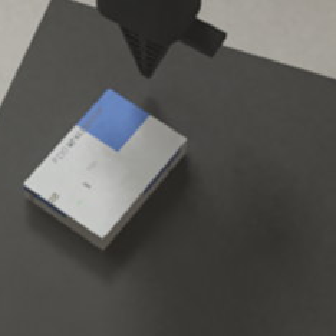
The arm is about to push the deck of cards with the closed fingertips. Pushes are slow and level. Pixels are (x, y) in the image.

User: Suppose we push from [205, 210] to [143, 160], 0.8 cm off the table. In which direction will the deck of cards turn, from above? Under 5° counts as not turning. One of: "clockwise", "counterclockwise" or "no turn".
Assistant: counterclockwise
